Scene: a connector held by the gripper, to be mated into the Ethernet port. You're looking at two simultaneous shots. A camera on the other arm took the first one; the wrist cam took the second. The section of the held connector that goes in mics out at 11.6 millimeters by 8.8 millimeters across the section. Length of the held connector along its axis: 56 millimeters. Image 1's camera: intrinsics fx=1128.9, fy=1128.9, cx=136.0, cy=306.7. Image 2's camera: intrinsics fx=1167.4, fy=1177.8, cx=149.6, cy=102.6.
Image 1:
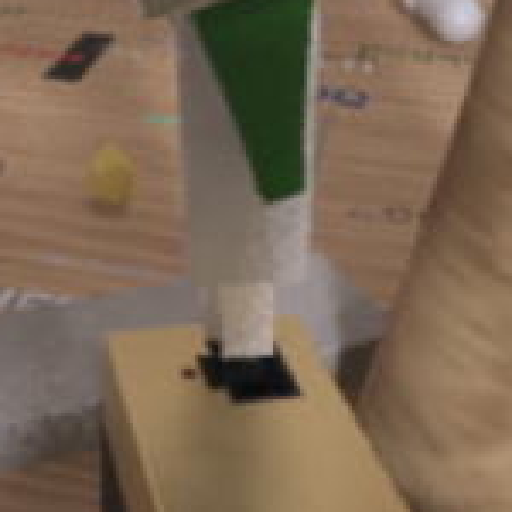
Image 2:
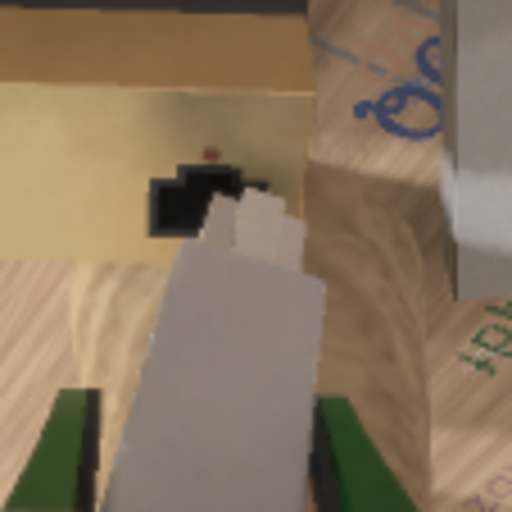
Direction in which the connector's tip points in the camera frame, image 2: [0.19, -0.48, 0.86]
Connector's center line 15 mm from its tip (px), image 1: (243, 243)
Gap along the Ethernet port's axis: 2.9 mm
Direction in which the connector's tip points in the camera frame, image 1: [0.07, 0.71, 0.70]
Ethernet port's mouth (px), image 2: (206, 209)
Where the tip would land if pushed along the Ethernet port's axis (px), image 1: (242, 344)
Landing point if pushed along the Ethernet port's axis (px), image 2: (251, 211)
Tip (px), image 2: (253, 227)
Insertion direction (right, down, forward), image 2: [0.01, -0.60, 0.80]
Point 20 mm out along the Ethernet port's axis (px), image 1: (264, 236)
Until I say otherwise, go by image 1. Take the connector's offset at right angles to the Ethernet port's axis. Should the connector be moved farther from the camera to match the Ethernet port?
No
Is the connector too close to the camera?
No.
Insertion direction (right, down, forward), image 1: [-0.02, 0.84, 0.54]
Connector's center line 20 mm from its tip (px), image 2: (231, 334)
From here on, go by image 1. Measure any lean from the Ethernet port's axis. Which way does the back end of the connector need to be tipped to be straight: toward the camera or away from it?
The back end needs to be tipped away from the camera.
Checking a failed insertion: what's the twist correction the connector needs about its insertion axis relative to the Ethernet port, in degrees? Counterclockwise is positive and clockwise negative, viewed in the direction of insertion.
11°
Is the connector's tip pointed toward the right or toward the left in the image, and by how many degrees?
Toward the right, 3°
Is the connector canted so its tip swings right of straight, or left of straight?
Right
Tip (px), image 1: (244, 326)
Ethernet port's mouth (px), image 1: (252, 368)
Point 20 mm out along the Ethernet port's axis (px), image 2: (211, 331)
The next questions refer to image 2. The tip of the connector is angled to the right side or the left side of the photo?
It is angled to the right side.
